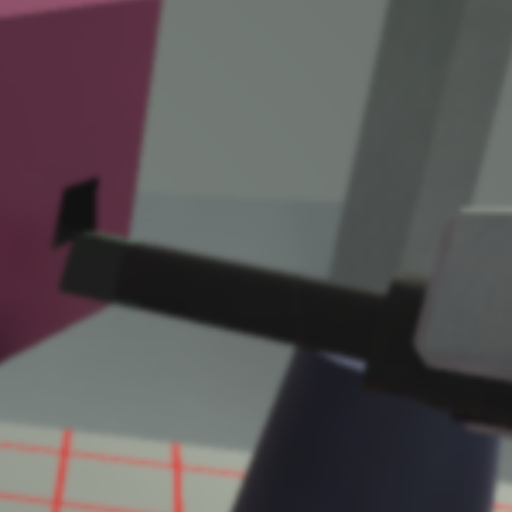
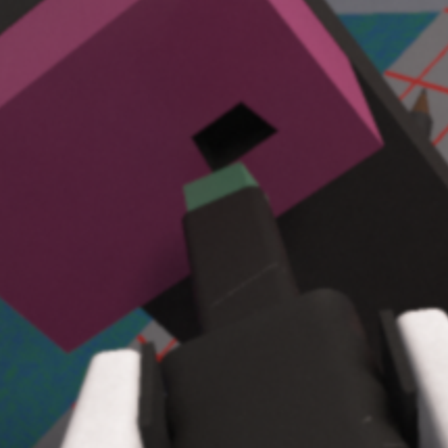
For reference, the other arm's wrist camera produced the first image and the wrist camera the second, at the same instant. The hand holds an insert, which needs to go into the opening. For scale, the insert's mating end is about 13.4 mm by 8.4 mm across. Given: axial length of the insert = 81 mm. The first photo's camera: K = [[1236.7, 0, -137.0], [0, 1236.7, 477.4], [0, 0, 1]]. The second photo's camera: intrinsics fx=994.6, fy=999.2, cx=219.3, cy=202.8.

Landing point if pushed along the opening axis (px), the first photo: [52, 254]
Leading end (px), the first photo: [81, 261]
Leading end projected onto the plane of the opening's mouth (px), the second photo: [219, 176]
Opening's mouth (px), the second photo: [231, 136]
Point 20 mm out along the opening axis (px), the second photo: [242, 203]
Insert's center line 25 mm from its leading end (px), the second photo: [242, 280]
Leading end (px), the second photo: [221, 192]
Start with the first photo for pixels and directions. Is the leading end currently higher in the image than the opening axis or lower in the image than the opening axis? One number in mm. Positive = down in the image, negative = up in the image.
6.7
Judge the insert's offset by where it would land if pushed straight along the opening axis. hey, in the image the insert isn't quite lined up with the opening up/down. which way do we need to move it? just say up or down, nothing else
up
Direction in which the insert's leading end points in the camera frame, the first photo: [-0.83, -0.28, 0.48]
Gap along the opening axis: 4.7 mm
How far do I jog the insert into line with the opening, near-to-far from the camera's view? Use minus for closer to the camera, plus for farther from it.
+4.6 mm
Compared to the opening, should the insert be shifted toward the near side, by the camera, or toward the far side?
Toward the far side, 4.6 mm.
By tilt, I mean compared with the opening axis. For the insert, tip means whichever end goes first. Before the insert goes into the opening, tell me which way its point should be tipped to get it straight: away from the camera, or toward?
Away
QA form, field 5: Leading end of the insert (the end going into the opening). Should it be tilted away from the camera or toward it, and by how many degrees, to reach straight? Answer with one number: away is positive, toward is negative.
3°
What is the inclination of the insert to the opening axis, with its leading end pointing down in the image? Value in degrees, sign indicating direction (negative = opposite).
1
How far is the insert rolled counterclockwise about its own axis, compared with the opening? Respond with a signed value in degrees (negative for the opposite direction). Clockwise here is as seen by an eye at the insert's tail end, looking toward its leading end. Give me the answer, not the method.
-15
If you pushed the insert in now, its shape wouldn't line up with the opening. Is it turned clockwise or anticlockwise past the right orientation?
It's turned clockwise past it.
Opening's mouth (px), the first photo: [77, 211]
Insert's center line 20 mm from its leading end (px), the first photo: [219, 292]
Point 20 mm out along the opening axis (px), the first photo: [208, 239]
